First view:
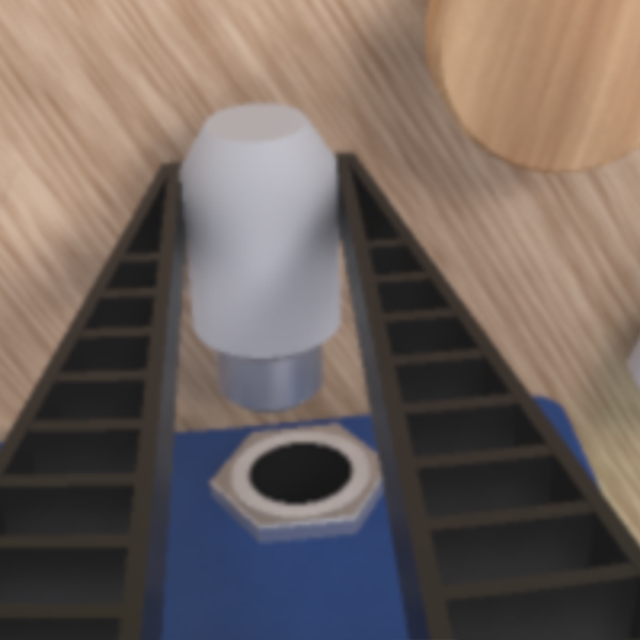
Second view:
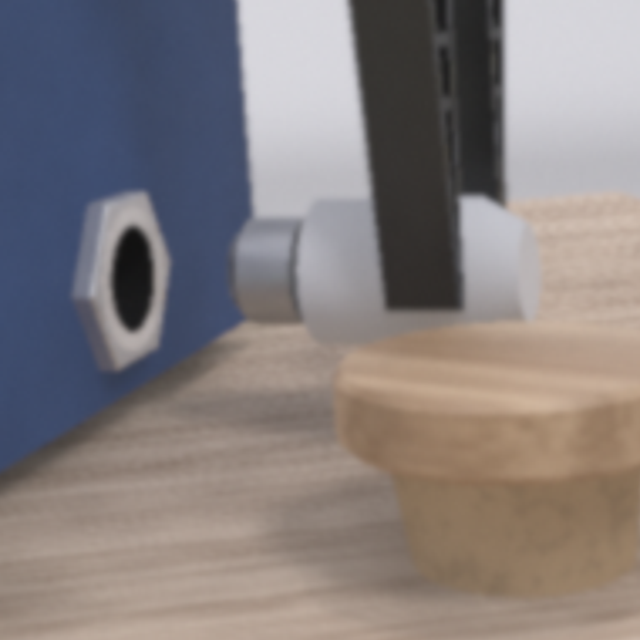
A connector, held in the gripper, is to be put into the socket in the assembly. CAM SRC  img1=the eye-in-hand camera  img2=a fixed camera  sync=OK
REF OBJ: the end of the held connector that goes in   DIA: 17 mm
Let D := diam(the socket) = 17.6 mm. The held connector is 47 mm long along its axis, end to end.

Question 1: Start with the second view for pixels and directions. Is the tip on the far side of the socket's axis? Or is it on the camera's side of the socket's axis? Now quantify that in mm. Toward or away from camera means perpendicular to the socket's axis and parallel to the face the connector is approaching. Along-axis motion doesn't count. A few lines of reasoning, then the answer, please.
The second view: tip at [241, 270], socket at [133, 278]
The first view: tip at [271, 392], socket at [300, 472]
Let g be the gap along the axis, d the offset away from the second view's camera, and s the offset downward in the second view
s ≈ -1.3 mm
In the second view it looks 17.4 mm out along the axis: 0.9 g + 0.43 d = 17.4
In the first view it looks -3.7 mm across the axis (right is positive): -0.99 d + 0.15 s = -3.7
Solving: g = 17.6 mm, d = 3.5 mm
So: 3.5 mm to the far side
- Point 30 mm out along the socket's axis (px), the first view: [289, 323]
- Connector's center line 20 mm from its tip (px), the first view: [265, 285]
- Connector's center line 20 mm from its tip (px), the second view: [358, 271]
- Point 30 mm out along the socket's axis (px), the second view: [306, 277]
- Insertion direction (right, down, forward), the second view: [-0.93, 0.07, 0.37]
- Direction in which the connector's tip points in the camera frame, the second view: [-0.92, 0.06, 0.39]
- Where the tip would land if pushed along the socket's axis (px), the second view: [142, 270]
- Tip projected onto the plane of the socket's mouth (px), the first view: [278, 476]
